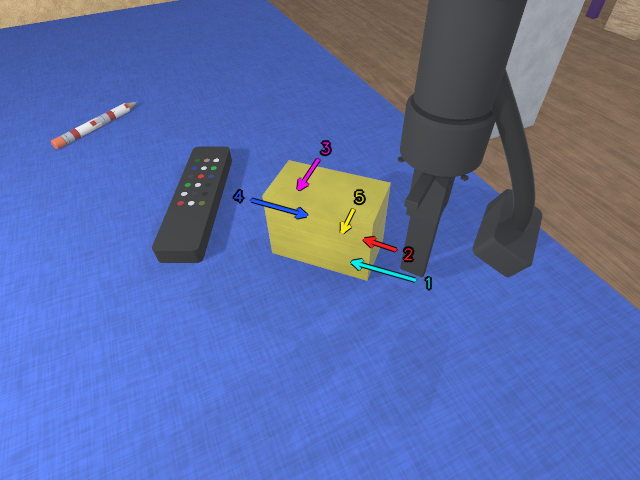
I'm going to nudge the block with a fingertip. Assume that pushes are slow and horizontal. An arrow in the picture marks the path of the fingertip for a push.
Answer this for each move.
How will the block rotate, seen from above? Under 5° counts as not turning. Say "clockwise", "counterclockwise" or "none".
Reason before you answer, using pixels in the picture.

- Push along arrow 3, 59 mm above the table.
Center of mass: (327, 220)
Path: (317, 160) to (299, 188)
Looking along the push, its line passes 35 mm right of the center of mass.
Pushing on the right turns it counterclockwise.
Answer: counterclockwise
